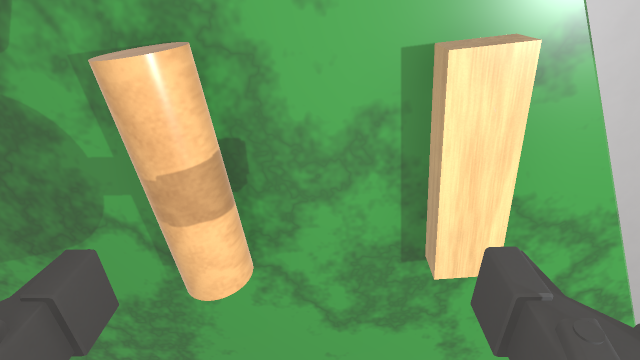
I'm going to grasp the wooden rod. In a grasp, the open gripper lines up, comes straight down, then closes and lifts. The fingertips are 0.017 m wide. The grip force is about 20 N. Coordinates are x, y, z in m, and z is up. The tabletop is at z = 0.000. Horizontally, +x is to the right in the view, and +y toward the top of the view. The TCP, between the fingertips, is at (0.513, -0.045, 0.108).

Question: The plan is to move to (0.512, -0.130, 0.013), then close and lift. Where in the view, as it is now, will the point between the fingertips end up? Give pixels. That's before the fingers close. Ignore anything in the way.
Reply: (308, 265)

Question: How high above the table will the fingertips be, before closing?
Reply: 0.013 m

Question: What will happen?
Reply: A finger hits the wooden rod on the way in.

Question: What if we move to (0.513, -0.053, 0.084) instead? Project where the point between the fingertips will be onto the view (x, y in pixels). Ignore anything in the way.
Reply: (298, 242)

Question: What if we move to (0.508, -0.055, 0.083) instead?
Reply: (282, 243)

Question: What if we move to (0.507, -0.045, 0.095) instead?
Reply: (273, 244)

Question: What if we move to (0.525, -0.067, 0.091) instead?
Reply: (333, 289)

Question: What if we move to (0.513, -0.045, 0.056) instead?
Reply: (302, 179)

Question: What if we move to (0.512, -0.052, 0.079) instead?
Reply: (296, 230)

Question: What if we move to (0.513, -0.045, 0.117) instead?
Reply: (287, 305)

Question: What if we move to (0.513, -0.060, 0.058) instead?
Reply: (303, 212)
